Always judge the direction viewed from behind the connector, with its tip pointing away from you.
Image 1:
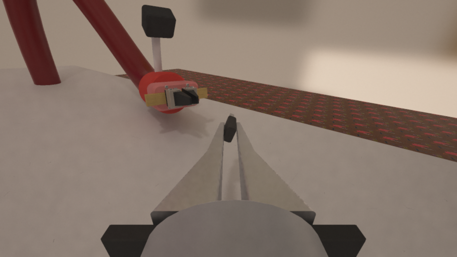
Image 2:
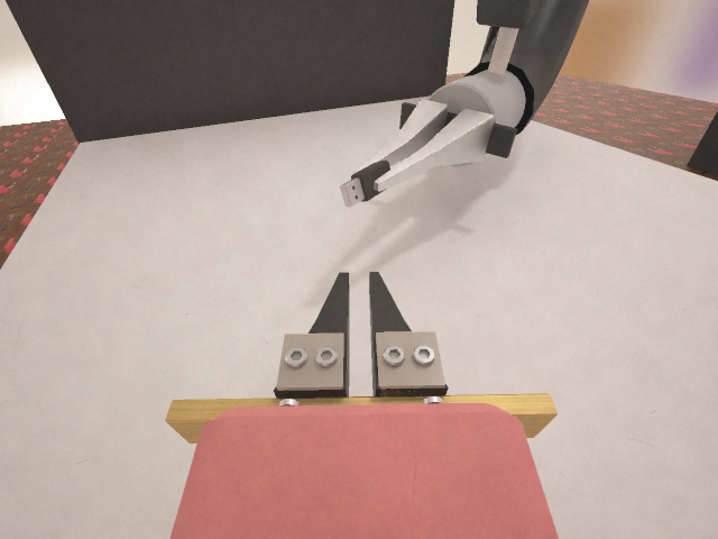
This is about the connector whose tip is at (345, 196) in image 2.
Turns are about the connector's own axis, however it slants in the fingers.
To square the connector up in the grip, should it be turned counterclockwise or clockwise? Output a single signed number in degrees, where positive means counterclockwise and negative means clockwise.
22
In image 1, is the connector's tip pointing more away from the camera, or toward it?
Away
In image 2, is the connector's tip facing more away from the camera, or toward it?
Toward
